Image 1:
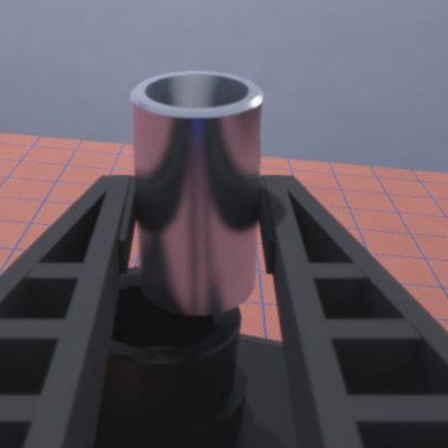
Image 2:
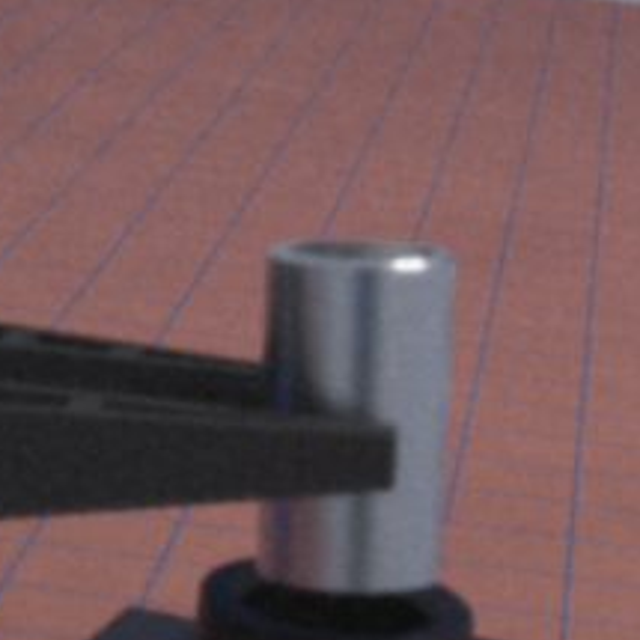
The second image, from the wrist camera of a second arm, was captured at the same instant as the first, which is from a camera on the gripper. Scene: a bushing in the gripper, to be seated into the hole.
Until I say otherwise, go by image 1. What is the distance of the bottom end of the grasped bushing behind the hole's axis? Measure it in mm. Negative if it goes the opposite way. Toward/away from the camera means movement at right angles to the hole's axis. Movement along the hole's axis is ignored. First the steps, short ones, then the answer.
Image 1: tip at (197, 279), hole at (155, 307)
Image 2: tip at (350, 570), hole at (337, 597)
Let g be the gap along the axis, d the offset away from image 1's camera, and s the offset to the right in image 1
s ≈ 5.8 mm
In image 1 it looks 4.4 mm out along the axis: 0.85 g + 0.53 d - 0.02 s = 4.4
In image 2 it looks 0.9 mm across the axis (right is positive): 1.0 d - 0.04 s = 0.9
Solving: g = 4.6 mm, d = 1.1 mm
Final answer: 1.1

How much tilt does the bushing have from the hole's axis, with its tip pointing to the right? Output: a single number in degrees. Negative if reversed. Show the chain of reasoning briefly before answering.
Tip at (197, 279)
20 mm back along its center line: (197, 153)
If it were straight, that would be at (209, 149)
The difference has a component of 12.6 px to the left
At about 7.47 px/mm, that's 12.6 / 7.47 = 1.7 mm
Its back end leans asin(1.7 / 20) = 5° that way, so its tip points to the right
Final answer: 5

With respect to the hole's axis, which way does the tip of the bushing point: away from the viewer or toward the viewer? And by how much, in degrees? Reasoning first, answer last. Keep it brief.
If it were straight, the bushing would be seen about 60° from end-on
It's seen about 55° from end-on
Its back end leans 60 - 55 = 5° toward the viewer, so its tip points away from the viewer
Final answer: away, 5°

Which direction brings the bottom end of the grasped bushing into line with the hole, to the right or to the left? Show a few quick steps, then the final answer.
Tip at (197, 279), hole at (155, 307)
Gap along the axis ≈ 4.6 mm
Pushed straight in, it lands at (194, 306)
Its miss has a component of 39.8 px to the right
Scale that way ≈ 6.81 px/mm
Offset = 39.8 / 6.81 = 5.8 mm
Final answer: left
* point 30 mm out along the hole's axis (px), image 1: (169, 109)
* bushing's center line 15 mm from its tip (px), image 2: (355, 405)
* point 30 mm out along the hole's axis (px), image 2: (376, 280)
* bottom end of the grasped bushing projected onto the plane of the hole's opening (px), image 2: (344, 619)
